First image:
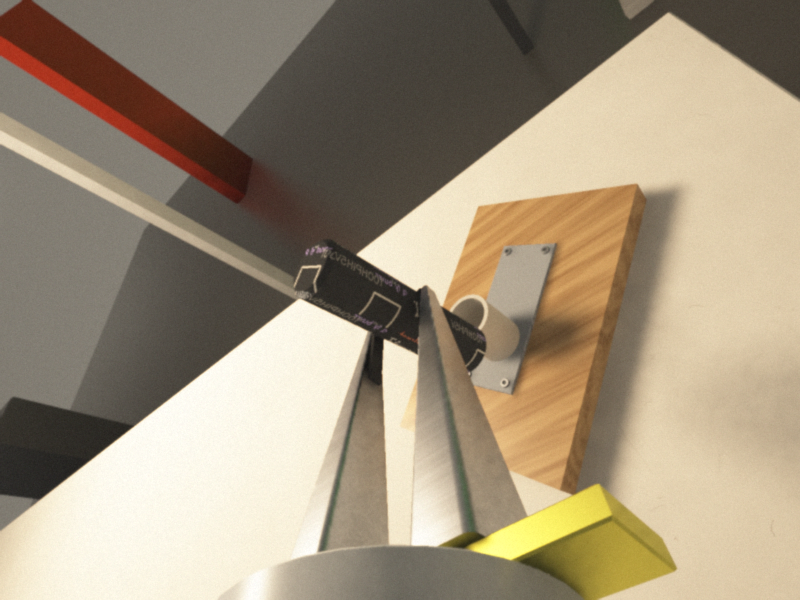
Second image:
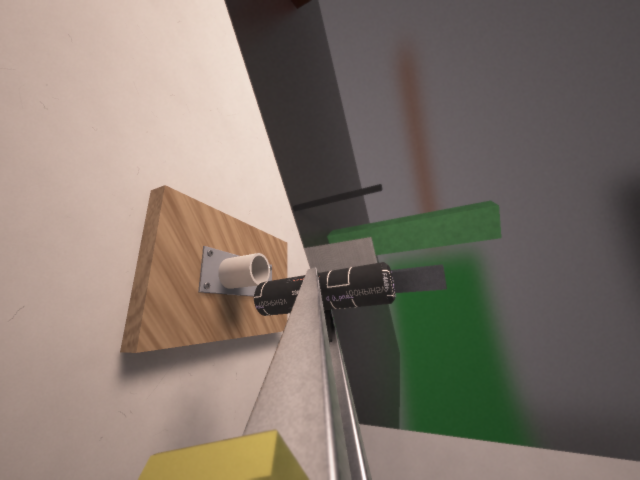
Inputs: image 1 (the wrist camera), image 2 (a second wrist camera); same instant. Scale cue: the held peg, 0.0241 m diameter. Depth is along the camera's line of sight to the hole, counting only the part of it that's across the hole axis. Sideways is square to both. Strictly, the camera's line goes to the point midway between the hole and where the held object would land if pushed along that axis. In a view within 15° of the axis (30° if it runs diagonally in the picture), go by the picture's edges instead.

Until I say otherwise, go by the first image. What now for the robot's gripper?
Swing the held peg's tail end 3° toward the top of the picture, pivoting on its tip. Shift the held peg 14.4 mm toward the top of the picture and 35.9 mm further from the camera. Then slide it straight in.

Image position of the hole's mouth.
(466, 317)

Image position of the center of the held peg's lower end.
(468, 351)

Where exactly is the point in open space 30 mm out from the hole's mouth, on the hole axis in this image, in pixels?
(434, 294)

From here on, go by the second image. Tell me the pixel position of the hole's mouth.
(260, 269)

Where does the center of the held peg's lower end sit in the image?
(262, 298)

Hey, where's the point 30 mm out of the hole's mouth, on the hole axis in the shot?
(289, 264)

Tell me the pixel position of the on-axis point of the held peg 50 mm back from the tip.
(324, 290)

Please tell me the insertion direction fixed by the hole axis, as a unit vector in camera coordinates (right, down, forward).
[-0.91, 0.16, 0.38]

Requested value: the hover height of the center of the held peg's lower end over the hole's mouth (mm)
23.3 mm

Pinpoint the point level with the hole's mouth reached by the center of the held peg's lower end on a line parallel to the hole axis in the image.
(238, 300)

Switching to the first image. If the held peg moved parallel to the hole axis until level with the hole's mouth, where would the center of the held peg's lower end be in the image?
(493, 367)

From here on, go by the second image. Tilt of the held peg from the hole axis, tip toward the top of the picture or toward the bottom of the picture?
Down

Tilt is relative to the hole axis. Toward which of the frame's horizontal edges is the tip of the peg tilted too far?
Toward the bottom edge
